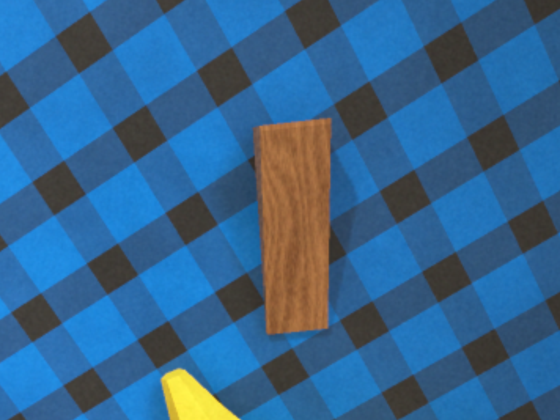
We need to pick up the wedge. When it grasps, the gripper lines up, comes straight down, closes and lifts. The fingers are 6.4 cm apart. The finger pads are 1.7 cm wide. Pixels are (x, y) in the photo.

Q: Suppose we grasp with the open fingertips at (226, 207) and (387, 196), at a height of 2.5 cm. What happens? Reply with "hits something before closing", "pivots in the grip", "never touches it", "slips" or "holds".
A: never touches it
